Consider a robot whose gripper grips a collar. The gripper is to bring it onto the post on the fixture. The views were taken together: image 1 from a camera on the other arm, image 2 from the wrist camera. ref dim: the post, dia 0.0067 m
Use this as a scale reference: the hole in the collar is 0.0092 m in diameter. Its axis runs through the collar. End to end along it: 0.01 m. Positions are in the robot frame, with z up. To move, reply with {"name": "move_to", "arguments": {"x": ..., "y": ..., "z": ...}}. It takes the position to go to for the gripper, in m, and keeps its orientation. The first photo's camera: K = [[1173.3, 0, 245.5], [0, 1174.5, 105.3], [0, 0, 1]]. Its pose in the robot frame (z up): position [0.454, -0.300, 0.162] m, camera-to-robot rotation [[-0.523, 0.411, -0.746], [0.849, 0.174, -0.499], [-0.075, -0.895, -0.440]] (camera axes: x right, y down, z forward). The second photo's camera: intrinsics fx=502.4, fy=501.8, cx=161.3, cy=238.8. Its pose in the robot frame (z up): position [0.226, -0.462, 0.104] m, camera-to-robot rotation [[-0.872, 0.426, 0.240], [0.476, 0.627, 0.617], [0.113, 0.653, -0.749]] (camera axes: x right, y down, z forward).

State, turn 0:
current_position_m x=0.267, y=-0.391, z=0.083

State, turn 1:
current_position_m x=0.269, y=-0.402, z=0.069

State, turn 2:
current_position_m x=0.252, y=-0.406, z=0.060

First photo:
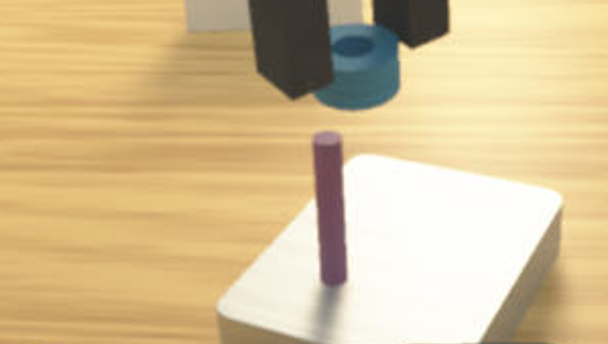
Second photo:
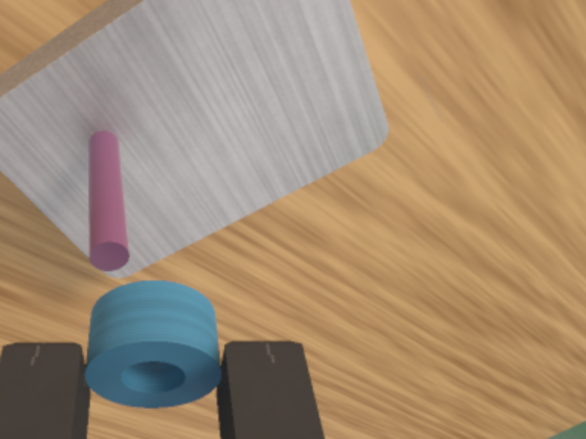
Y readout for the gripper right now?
-0.406 m

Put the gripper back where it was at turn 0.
{"name": "move_to", "arguments": {"x": 0.267, "y": -0.391, "z": 0.083}}
